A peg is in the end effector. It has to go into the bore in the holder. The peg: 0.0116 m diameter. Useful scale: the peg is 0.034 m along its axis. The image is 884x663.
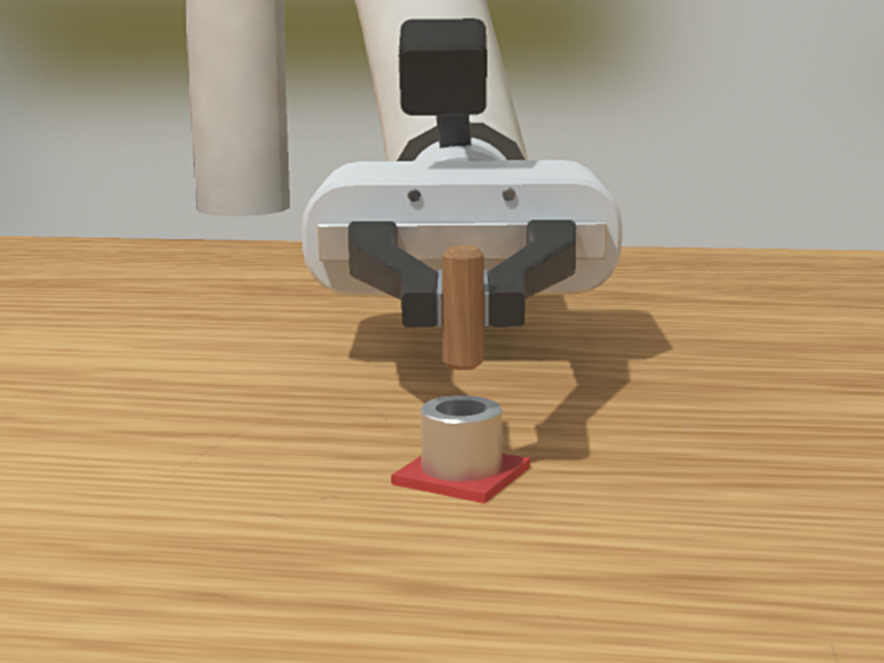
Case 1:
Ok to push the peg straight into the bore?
Yes. It's lined up and straight, so push it straight in.
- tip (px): x=463, y=366
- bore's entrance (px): x=461, y=407
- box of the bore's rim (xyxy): [435, 399, 487, 416]
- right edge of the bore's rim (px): x=487, y=407
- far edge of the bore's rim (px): x=461, y=399
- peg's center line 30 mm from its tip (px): x=463, y=262
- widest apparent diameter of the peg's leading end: 28 px
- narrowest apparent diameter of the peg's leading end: 8 px
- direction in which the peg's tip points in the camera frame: [0.01, 0.97, 0.26]
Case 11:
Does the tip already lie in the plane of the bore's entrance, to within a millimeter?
no
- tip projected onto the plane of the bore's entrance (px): x=463, y=407
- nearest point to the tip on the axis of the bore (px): x=460, y=366
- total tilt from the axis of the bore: 0 degrees
